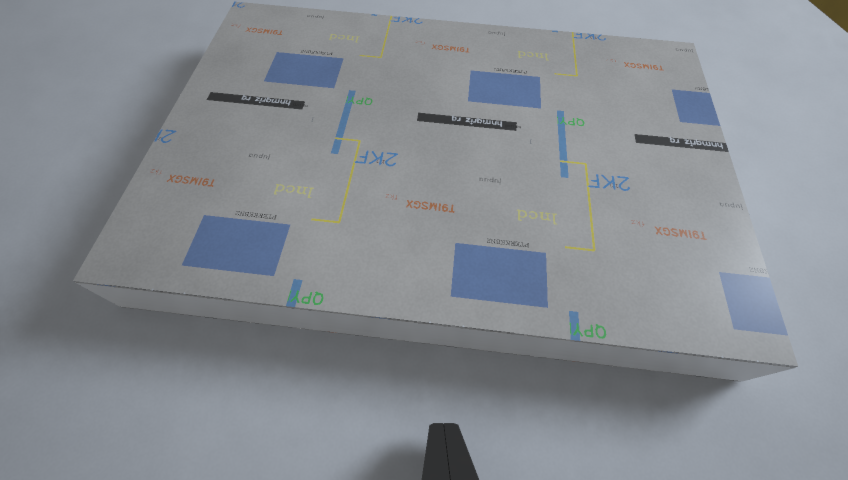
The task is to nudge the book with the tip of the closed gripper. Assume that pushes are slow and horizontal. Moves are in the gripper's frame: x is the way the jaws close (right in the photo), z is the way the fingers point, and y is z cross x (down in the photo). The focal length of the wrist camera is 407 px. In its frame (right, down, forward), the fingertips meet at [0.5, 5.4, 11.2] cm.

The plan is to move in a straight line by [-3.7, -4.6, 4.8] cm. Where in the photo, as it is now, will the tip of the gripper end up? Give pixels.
[329, 227]

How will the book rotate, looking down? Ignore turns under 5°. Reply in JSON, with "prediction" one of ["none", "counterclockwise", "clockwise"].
{"prediction": "clockwise"}
